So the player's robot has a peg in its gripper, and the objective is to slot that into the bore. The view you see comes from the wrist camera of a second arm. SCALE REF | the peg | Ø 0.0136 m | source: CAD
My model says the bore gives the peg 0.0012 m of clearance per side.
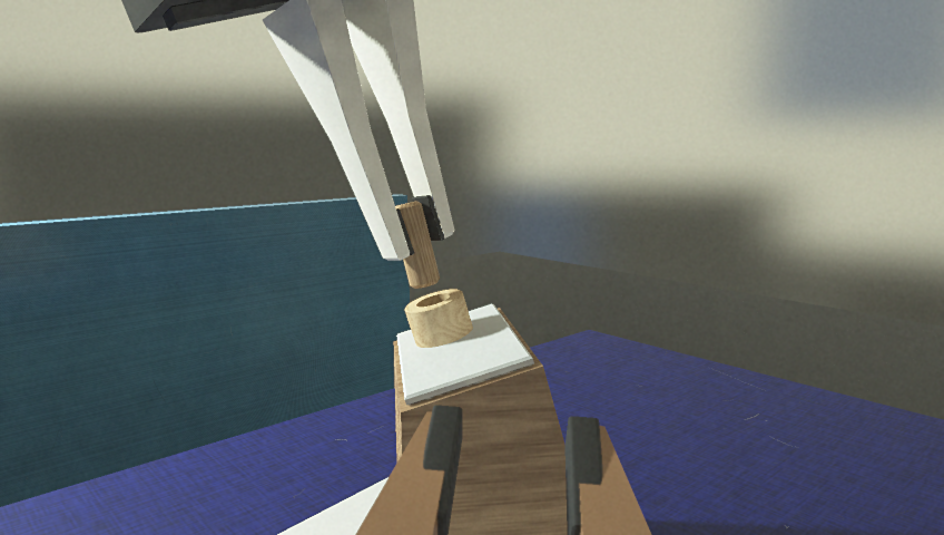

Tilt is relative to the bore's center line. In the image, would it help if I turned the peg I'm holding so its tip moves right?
Yes

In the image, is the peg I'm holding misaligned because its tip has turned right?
No

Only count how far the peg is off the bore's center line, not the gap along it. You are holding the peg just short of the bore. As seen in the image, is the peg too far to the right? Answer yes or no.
No

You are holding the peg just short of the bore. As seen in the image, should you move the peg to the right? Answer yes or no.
Yes

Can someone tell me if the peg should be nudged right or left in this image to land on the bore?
It should be nudged right.

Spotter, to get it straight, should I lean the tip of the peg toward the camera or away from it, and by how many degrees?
Away from the camera, 5°

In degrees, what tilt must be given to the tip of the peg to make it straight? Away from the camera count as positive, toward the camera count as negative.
+5°

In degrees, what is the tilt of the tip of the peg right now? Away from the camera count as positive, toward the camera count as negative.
-5°
